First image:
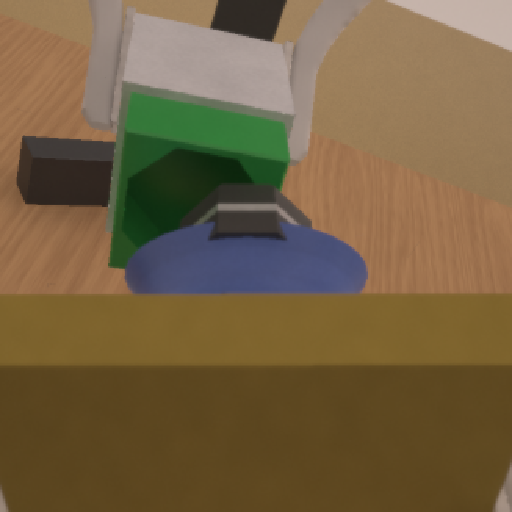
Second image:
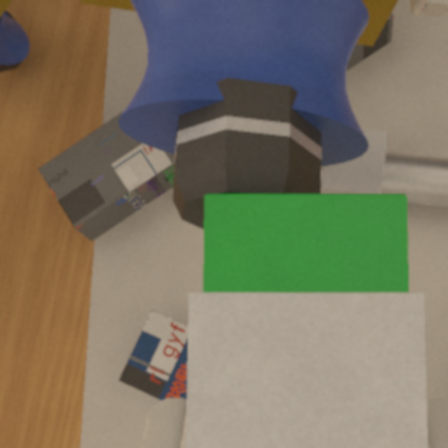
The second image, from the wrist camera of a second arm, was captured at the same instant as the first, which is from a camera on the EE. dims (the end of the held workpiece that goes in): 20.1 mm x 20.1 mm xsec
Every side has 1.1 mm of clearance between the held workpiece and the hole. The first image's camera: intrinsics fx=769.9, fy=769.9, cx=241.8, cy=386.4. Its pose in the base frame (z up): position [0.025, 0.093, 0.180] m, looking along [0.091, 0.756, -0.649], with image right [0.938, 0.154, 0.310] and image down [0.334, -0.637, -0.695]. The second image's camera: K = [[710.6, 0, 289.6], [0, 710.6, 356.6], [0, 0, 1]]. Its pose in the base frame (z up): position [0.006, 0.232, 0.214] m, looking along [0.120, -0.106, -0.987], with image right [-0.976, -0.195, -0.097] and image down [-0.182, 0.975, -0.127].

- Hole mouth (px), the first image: (194, 217)
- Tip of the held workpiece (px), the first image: (245, 232)
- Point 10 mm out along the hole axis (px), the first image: (193, 252)
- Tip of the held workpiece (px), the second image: (244, 216)
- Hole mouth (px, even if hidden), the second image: (303, 224)
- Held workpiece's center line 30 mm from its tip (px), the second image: (250, 23)
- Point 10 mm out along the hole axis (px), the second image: (303, 156)
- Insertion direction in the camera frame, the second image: [0.00, 0.99, -0.13]
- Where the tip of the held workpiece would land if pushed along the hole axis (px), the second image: (244, 225)
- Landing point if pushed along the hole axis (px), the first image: (245, 227)
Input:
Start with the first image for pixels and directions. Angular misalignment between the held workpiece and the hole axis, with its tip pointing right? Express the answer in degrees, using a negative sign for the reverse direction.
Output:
+1
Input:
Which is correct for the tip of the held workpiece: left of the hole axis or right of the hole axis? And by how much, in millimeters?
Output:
Right, 8.1 mm
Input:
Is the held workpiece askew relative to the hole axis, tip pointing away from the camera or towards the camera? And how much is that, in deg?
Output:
Towards, 1 degree
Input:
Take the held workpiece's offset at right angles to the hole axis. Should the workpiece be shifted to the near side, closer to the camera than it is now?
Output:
Yes
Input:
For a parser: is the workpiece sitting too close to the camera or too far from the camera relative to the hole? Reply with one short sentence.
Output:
It is too far from the camera.
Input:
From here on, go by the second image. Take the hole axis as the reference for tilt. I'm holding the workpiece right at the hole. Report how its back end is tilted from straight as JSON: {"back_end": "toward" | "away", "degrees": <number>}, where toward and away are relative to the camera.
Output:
{"back_end": "away", "degrees": 2}
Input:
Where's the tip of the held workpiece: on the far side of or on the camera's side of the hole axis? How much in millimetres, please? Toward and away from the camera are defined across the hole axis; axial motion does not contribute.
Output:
Far side, 0.5 mm
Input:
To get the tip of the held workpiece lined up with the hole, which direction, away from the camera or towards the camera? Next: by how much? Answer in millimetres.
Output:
Towards, 0.5 mm
